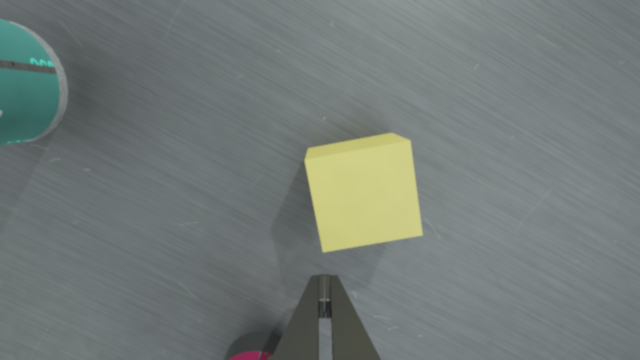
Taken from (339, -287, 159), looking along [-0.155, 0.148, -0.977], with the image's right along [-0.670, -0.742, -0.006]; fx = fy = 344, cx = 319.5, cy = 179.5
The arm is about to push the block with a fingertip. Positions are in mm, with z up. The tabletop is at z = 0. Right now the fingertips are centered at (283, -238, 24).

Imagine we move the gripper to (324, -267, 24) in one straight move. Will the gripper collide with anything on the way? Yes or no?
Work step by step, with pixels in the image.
Path of the gripper's tip: (324, 282) to (311, 167)
Height above the table: 24 mm to 24 mm
After 15 mm, a finger hits the block at (322, 242).
Answer: Yes

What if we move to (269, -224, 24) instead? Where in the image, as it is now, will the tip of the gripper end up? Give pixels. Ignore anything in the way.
(322, 323)

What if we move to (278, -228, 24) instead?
(316, 303)
